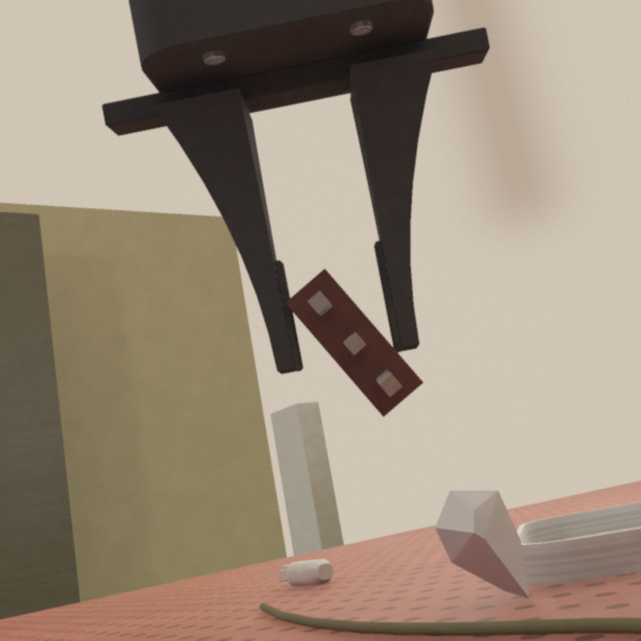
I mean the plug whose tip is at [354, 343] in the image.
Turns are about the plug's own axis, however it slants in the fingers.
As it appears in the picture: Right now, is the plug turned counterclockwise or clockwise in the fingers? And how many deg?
counterclockwise, 30.0°
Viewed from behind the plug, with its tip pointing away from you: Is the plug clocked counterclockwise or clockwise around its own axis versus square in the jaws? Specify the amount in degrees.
clockwise, 30.0°
